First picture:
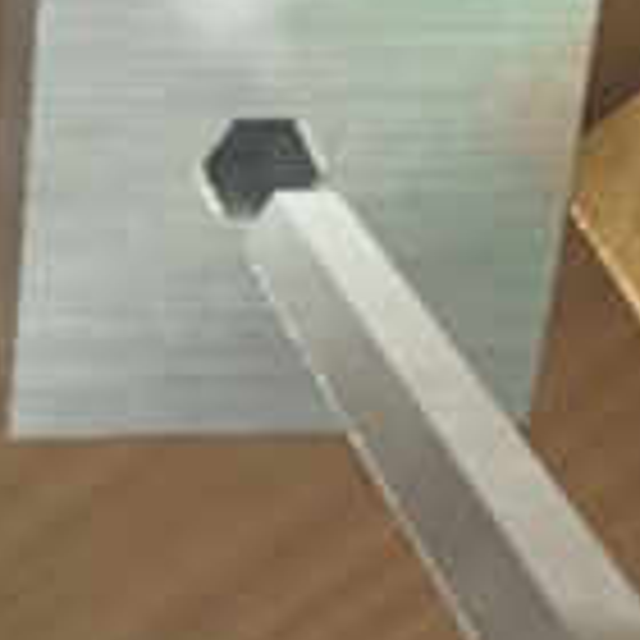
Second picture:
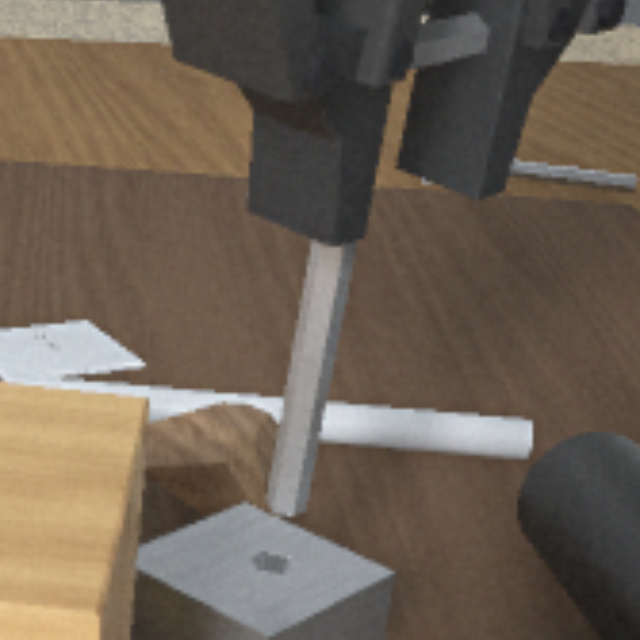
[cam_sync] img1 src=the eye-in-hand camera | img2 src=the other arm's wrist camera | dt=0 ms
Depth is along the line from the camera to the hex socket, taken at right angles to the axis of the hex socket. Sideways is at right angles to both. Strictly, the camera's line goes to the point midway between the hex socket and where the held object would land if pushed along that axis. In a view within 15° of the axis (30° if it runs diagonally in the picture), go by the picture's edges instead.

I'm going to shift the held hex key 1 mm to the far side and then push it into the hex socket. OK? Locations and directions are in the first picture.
Not yet. Tilt the held hex key's back end 4 degrees left and 3 degrees to the far side, pivoting on its tip. Then make that move, and slide it straight in.
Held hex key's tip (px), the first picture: [299, 239]
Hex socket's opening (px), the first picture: [260, 172]
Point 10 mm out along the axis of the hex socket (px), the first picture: [300, 259]
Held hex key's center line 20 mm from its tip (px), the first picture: [423, 425]
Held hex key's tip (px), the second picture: [285, 507]
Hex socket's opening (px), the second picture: [273, 562]
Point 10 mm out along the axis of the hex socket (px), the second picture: [281, 502]
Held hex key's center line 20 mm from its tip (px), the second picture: [307, 385]
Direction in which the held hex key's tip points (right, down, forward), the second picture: [-0.11, 0.85, 0.51]
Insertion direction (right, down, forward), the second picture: [-0.08, 0.90, 0.44]
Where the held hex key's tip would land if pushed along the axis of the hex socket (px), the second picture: [278, 564]
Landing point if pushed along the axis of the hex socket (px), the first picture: [261, 158]
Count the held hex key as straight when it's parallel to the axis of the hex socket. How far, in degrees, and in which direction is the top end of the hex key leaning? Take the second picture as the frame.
3° to the right
